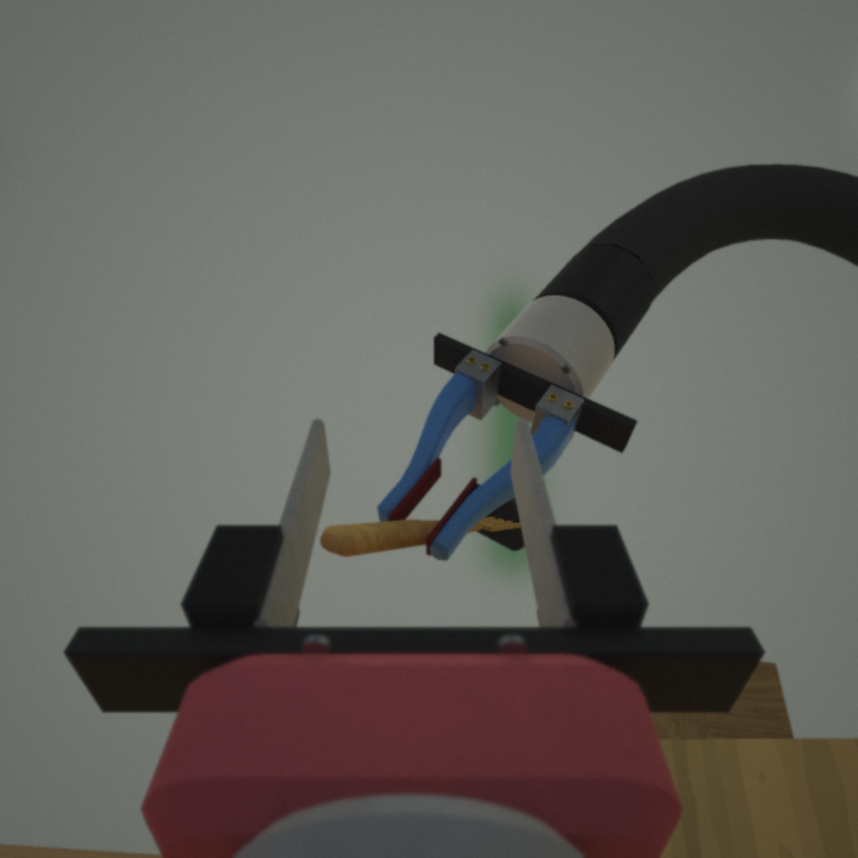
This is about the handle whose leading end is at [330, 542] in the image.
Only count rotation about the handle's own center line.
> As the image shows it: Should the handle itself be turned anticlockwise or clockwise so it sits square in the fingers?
clockwise

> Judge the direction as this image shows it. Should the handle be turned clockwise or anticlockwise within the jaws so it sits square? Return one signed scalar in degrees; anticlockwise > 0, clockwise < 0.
-18.5

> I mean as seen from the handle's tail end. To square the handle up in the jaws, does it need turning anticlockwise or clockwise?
anticlockwise
